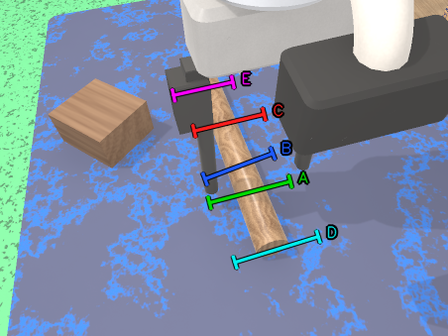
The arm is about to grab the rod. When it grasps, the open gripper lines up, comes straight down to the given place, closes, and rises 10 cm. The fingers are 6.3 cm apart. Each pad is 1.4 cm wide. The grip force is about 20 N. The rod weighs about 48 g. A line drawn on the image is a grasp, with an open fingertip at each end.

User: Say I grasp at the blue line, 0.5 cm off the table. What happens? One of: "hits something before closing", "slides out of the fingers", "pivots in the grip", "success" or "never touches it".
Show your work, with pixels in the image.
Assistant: Open fingertips: (204, 179) and (272, 153)
Way in: clear.
The fingers overlap it by 1.8 cm from their tips.
Width at the pads: 2.3 cm
Once gripped, the pads press on it about 10° from head-on.
Weight: about 48 g
Center of mass: (232, 147), 1.7 cm horizontally from the middle of where it's gripped
The pads can hold that.
Answer: success
